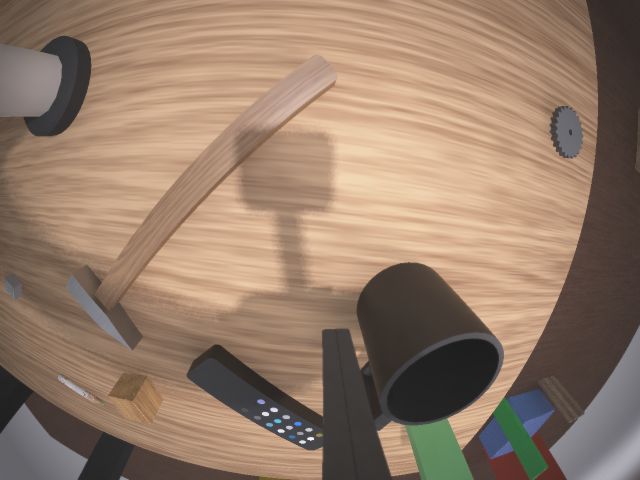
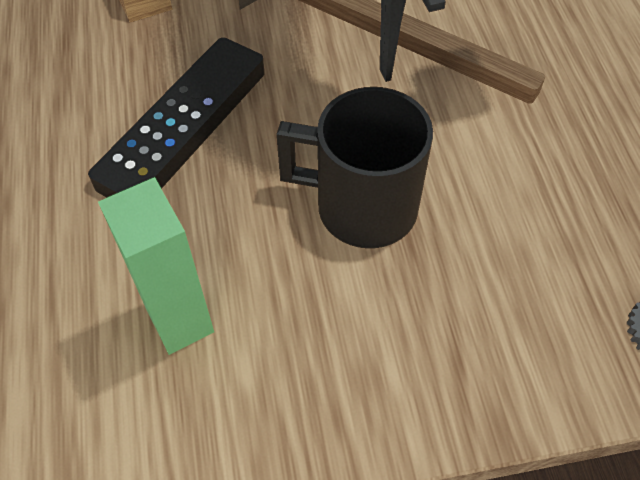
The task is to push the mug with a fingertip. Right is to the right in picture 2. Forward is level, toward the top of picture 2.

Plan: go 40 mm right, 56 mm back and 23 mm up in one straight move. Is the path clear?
Yes
